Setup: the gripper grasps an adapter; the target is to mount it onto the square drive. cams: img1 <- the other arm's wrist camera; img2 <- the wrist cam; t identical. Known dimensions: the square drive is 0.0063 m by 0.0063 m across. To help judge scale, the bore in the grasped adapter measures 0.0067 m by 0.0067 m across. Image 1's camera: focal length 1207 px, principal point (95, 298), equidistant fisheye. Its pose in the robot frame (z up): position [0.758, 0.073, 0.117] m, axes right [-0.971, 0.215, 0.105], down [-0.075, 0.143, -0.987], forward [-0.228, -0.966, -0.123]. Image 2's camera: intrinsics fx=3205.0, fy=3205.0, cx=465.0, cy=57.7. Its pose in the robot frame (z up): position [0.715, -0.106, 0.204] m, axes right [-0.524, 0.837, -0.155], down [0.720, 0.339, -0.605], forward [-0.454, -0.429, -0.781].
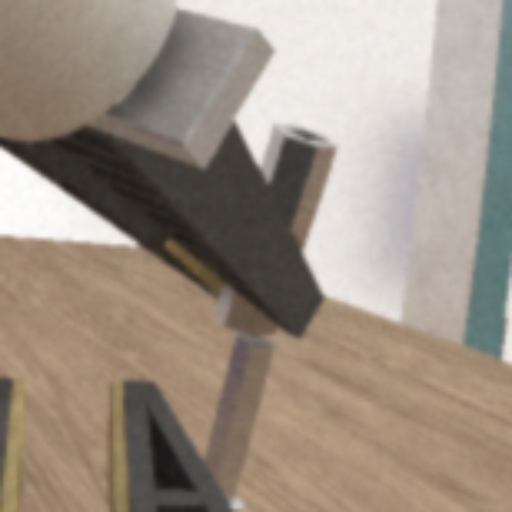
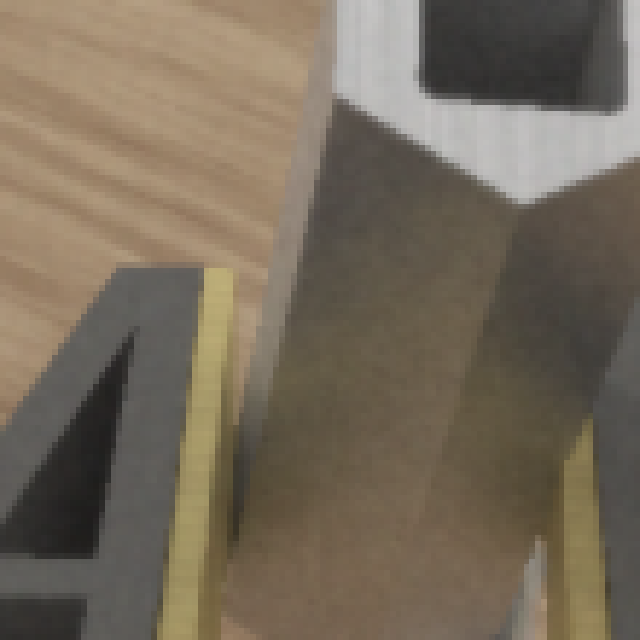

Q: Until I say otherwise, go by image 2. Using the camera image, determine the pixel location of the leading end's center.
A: (362, 551)
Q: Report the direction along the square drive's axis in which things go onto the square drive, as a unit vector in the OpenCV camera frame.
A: [-0.03, 0.57, 0.82]
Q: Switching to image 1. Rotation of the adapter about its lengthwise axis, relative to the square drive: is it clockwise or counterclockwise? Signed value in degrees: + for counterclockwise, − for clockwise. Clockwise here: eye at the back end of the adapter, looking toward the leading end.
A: +14
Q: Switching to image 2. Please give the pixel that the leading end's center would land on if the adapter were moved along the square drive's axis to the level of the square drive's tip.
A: (362, 568)
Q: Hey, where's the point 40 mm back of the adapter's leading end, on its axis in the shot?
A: (512, 52)
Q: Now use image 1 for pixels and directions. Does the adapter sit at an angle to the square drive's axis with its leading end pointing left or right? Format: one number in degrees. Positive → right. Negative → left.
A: -4
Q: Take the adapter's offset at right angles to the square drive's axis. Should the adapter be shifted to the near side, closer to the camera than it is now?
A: Yes
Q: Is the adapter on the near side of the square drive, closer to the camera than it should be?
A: No
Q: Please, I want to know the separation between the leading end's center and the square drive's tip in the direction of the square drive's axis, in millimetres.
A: 2 mm
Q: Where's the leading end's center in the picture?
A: (244, 323)
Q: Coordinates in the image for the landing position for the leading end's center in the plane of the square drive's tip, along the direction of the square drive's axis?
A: (243, 330)
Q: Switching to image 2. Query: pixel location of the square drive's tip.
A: (459, 588)
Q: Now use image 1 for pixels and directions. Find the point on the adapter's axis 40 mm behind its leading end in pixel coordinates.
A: (303, 144)
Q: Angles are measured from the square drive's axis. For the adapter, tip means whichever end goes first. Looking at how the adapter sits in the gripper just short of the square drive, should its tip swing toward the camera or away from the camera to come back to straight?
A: Its tip should swing 6° toward the camera.
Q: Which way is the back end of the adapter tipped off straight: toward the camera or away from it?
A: The back end is tipped toward the camera.
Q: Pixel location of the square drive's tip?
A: (255, 338)
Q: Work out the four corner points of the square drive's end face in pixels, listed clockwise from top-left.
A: (237, 333), (258, 333), (273, 343), (252, 343)
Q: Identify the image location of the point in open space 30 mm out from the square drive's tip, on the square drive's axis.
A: (290, 198)
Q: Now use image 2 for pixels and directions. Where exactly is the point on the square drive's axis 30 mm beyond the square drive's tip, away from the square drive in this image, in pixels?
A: (483, 218)
